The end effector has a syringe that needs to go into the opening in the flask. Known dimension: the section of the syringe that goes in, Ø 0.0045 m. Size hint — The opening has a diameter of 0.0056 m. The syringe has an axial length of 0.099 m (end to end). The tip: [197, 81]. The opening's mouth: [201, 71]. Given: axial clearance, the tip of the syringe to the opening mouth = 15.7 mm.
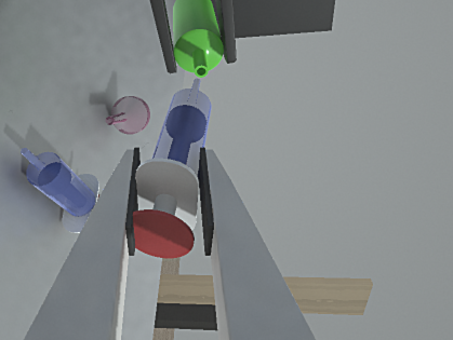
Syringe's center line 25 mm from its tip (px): [190, 107]
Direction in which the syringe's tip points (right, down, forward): [0.20, -0.56, 0.80]
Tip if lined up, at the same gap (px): [203, 86]
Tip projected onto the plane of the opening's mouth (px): [195, 66]

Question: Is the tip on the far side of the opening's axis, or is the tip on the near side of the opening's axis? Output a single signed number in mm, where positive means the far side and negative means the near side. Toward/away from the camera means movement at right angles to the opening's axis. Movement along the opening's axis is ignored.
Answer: -4.0

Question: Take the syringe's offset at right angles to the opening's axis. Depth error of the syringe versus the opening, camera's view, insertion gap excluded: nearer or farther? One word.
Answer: nearer

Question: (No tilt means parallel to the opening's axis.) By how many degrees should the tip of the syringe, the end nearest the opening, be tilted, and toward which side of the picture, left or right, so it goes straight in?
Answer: 11° to the left

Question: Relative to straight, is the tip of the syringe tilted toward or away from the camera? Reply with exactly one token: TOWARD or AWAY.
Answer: AWAY

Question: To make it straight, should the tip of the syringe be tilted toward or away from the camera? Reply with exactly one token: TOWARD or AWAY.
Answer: TOWARD

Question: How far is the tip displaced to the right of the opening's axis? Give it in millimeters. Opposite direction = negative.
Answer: -3.0

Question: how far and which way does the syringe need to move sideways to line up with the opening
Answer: 3.0 mm right
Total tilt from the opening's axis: 11°
